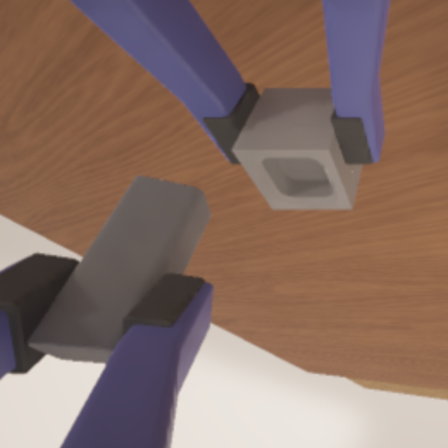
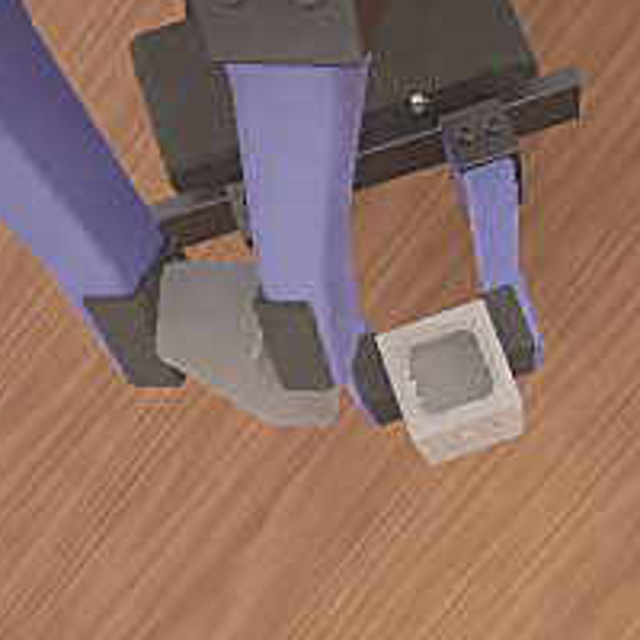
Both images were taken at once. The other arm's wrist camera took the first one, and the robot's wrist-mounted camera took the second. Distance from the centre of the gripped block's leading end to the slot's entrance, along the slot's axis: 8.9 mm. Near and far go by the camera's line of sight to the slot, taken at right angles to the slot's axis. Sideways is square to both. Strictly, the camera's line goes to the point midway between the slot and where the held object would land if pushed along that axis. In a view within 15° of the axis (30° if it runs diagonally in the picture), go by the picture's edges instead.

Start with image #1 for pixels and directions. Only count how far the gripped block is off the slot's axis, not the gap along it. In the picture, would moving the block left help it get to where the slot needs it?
No

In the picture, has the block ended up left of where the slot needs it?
Yes

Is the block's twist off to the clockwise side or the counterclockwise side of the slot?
clockwise

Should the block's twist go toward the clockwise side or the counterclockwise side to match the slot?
counterclockwise

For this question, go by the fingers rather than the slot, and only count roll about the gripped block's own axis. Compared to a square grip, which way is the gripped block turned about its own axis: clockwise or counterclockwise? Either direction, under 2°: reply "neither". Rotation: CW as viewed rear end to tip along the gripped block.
neither

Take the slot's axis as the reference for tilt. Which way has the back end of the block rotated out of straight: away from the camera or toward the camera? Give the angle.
Away from the camera, 2.1°

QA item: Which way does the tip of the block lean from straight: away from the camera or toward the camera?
The tip leans 2.1° toward the camera.
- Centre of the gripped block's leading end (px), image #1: (176, 197)
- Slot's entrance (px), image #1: (298, 182)
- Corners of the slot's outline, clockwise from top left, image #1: (255, 161), (317, 161), (335, 201), (280, 201)
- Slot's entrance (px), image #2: (448, 368)
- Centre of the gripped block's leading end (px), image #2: (302, 389)
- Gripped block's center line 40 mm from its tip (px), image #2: (223, 323)
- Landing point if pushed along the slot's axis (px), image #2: (314, 401)
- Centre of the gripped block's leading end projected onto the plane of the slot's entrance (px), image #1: (189, 175)
